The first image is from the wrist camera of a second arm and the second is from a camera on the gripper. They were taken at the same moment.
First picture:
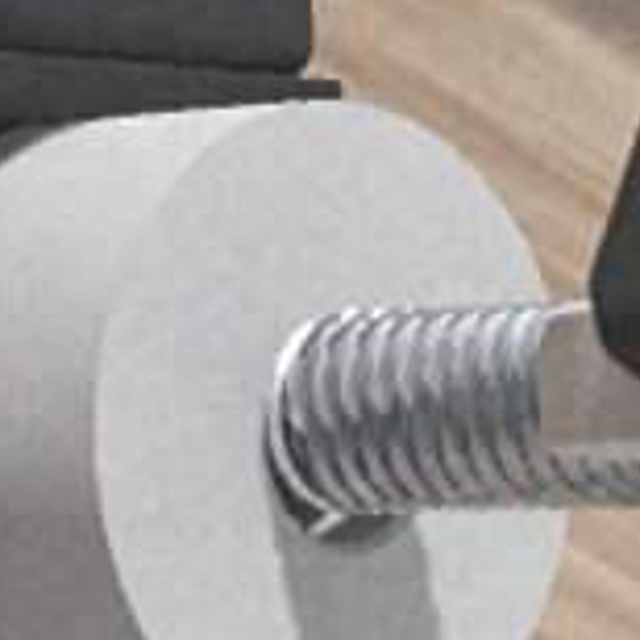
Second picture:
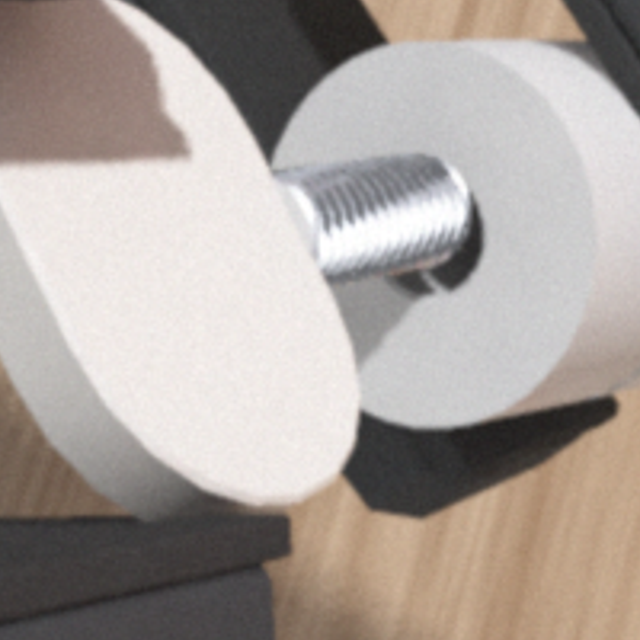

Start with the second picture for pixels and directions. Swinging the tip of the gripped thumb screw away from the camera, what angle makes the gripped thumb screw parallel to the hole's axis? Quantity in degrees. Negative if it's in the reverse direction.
-1

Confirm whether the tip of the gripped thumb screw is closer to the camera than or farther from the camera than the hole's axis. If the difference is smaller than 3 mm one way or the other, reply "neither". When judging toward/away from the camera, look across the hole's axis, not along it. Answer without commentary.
neither

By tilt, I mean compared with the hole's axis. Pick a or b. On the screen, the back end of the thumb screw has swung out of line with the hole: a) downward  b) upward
a

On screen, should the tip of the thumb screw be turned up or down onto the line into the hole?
down
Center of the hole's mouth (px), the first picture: [351, 436]
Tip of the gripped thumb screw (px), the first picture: [331, 413]
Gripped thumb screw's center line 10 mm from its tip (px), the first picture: [615, 403]
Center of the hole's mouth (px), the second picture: [425, 234]
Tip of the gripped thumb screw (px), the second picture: [422, 209]
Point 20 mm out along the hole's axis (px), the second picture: [170, 261]
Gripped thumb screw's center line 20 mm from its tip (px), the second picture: [172, 249]
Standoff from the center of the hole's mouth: 0.3 mm
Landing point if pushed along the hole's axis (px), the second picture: [425, 209]
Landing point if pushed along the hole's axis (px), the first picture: [324, 413]

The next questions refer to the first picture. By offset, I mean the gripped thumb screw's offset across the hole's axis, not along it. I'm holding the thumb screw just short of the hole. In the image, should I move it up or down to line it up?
down

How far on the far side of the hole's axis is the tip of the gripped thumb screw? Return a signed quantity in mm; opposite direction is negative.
-1.1

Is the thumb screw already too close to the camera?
Yes
